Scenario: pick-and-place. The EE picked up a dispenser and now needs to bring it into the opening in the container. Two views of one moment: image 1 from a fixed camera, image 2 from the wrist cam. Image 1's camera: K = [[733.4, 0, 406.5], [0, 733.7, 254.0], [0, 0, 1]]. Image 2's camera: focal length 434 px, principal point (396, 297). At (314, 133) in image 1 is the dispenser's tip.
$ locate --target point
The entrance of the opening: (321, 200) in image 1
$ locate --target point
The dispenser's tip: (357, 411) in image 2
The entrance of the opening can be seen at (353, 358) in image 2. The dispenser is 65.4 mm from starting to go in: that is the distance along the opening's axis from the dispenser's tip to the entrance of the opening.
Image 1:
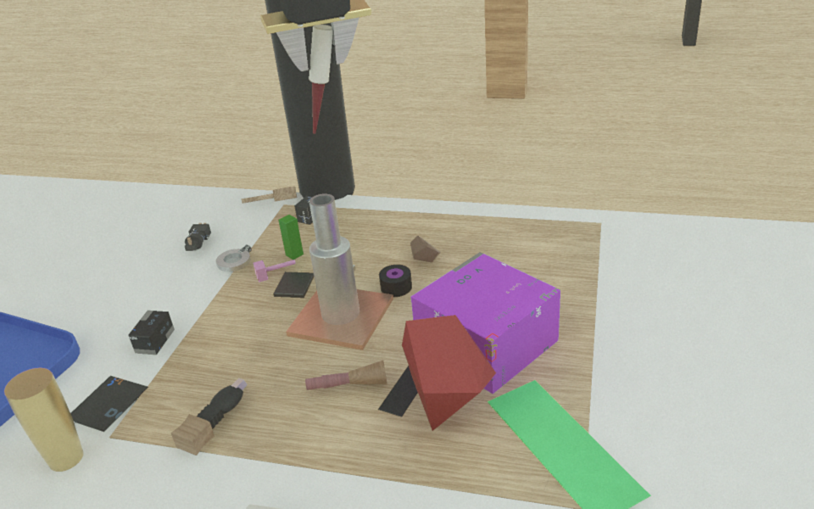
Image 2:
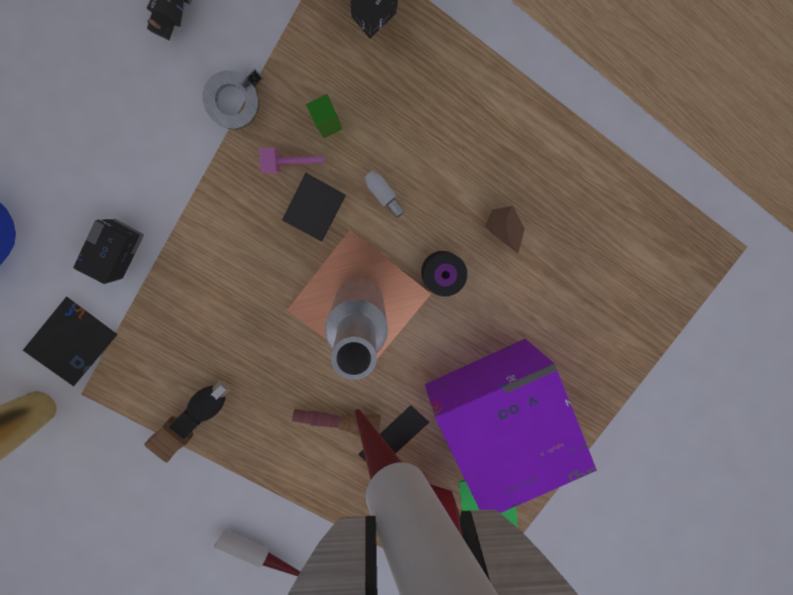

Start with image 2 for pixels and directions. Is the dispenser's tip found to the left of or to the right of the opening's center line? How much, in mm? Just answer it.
right, 3.3 mm
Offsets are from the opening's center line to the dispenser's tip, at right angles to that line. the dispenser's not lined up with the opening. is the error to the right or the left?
to the right
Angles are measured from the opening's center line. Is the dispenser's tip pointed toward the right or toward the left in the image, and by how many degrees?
Toward the left, 13.5°
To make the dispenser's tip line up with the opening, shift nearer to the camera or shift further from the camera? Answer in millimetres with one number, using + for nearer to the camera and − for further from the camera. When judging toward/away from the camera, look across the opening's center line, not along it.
-3.5
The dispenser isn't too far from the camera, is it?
No, it isn't.
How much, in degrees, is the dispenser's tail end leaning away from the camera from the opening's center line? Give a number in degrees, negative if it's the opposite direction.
-1.9
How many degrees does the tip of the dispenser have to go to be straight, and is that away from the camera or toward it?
1.9°, toward the camera
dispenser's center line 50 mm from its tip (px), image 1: (318, 77)
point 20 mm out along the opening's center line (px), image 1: (318, 181)
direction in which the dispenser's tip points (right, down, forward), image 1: [-0.14, 0.87, 0.48]
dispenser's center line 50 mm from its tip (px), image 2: (398, 495)
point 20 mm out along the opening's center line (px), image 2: (352, 373)
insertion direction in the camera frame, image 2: [-0.06, -0.21, 0.98]
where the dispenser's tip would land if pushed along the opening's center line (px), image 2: (360, 352)
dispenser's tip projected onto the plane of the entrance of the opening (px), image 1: (324, 197)
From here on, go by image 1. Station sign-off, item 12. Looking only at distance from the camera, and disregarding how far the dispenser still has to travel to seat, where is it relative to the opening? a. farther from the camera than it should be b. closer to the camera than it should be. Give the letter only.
a
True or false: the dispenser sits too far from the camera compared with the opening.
True
